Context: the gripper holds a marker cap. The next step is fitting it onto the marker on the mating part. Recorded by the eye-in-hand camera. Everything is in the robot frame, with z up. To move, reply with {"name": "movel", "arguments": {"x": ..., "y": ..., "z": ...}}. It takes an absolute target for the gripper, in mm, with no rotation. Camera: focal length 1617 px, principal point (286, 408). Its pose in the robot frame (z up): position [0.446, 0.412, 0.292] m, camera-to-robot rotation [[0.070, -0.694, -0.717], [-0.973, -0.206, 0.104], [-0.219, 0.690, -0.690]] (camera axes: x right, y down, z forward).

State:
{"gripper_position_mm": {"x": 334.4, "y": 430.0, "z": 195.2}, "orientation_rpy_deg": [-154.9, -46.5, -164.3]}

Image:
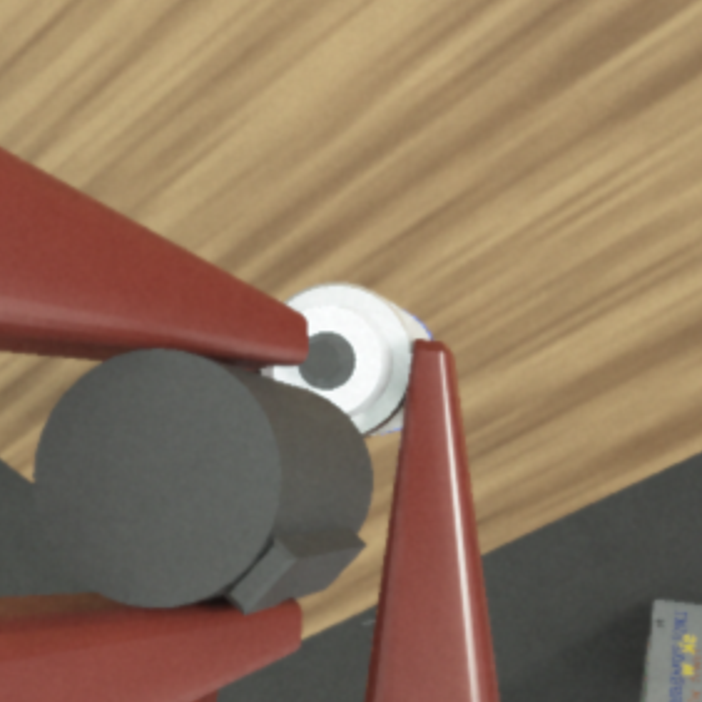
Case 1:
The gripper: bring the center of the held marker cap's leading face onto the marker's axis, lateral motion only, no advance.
{"name": "movel", "arguments": {"x": 344.0, "y": 431.9, "z": 185.9}}
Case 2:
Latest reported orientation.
[-154.9, -46.5, -164.3]
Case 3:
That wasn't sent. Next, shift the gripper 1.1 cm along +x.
{"name": "movel", "arguments": {"x": 345.4, "y": 430.0, "z": 195.2}}
